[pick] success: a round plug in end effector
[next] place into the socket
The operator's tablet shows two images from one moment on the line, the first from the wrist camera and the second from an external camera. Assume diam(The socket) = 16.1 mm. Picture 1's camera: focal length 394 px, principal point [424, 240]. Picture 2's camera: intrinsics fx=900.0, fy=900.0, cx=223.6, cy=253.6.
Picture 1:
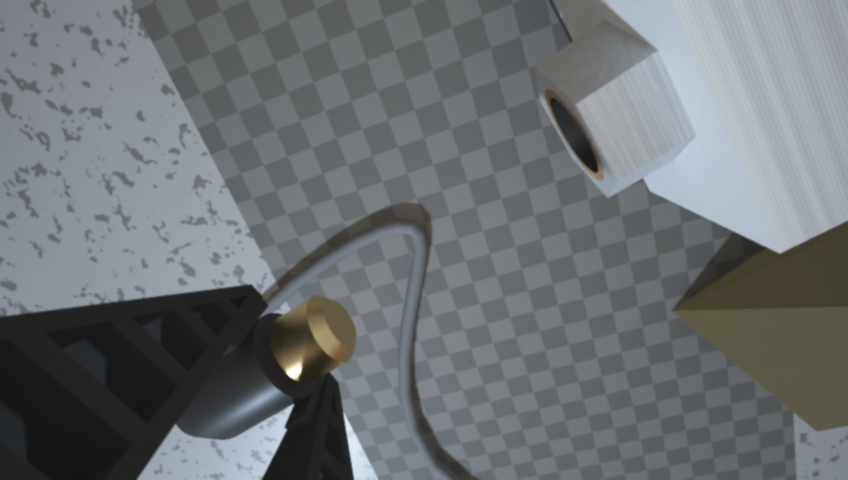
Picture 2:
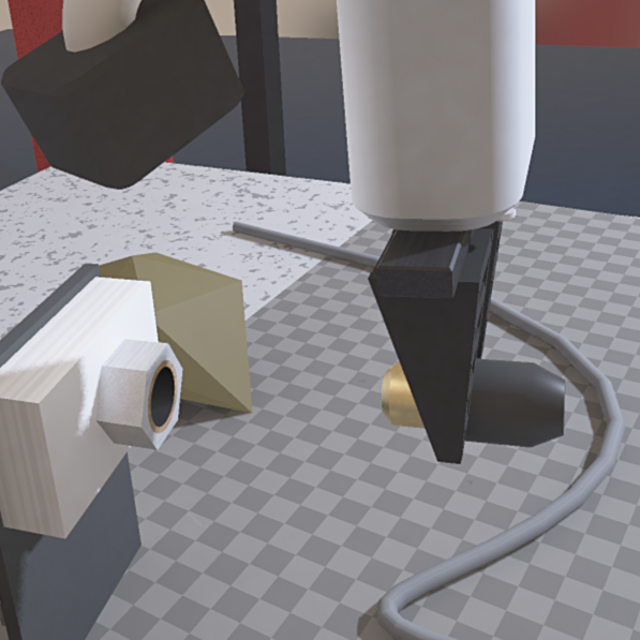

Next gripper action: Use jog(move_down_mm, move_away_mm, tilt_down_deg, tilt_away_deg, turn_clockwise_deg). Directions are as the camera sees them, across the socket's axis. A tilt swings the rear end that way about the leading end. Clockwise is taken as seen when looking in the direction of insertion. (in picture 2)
jog(7.9, -1.6, 2, 3, 0)
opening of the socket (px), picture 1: [573, 135]
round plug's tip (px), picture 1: [340, 322]
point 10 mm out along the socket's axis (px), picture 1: [525, 166]
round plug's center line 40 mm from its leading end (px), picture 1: [200, 406]
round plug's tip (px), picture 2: [386, 392]
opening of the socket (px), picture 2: [163, 396]
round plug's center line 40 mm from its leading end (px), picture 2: [559, 407]
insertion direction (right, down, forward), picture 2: [-0.94, -0.07, 0.33]
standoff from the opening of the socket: 58 mm
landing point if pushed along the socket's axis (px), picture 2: [169, 367]
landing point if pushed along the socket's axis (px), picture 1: [598, 167]
